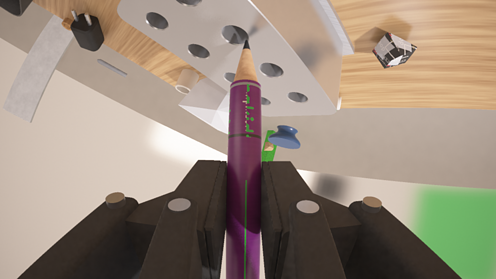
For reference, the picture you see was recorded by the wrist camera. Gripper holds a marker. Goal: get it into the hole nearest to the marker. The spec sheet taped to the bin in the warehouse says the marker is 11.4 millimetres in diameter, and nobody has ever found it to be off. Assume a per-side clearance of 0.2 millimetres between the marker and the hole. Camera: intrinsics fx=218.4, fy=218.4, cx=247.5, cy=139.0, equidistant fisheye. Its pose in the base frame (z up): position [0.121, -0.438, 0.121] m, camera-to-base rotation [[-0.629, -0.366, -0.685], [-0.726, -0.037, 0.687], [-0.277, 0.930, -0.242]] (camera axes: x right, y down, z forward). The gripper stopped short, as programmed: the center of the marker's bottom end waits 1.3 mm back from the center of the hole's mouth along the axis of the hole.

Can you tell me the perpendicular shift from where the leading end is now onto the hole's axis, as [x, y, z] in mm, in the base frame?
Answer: [3.7, 4.3, 0.0]
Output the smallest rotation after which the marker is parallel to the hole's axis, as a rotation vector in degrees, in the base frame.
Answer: [-11, 11, 0]
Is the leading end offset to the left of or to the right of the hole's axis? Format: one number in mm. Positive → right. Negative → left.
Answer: 5
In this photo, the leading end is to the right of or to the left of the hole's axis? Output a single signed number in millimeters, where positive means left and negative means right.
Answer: -5
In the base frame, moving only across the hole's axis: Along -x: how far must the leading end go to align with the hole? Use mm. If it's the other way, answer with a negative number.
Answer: -4
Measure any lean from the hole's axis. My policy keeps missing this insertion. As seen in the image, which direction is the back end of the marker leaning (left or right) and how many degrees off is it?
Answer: Right, 15 degrees
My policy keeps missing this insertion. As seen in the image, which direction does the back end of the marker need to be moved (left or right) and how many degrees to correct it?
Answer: Left, 15 degrees
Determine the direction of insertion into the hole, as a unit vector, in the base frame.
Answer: [0.00, 0.00, -1.00]
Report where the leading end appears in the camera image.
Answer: [246, 40]
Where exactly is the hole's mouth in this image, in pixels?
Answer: [234, 35]
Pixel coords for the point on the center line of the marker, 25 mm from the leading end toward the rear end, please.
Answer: [245, 95]
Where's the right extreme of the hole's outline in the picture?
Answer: [247, 40]
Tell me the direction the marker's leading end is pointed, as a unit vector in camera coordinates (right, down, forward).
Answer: [0.01, -0.97, 0.23]
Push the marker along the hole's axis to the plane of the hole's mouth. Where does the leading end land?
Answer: [247, 38]
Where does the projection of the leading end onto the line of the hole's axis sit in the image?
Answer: [233, 38]
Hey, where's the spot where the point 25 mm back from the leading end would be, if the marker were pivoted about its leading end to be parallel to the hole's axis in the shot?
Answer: [227, 91]
